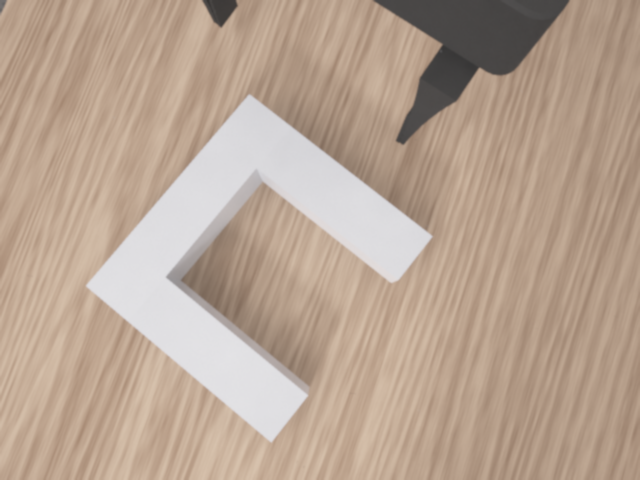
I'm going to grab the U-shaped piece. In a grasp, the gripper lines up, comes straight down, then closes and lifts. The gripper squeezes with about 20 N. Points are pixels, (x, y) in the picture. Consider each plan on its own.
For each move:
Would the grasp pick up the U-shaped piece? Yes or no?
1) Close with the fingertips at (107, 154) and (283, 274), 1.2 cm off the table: Yes
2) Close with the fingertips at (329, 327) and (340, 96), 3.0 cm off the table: No
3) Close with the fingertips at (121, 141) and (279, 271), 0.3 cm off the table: Yes
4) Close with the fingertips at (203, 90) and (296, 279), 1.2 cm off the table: Yes
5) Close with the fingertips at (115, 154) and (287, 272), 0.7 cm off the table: Yes
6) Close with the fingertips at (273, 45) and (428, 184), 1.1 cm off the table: No
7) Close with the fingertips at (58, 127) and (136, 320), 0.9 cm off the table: No
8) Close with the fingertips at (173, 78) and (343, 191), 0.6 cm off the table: No
